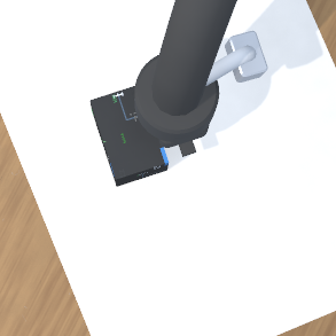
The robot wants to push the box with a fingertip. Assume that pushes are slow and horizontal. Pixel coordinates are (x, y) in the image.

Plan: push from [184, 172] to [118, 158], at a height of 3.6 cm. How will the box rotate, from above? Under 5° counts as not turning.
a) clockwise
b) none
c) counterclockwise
a
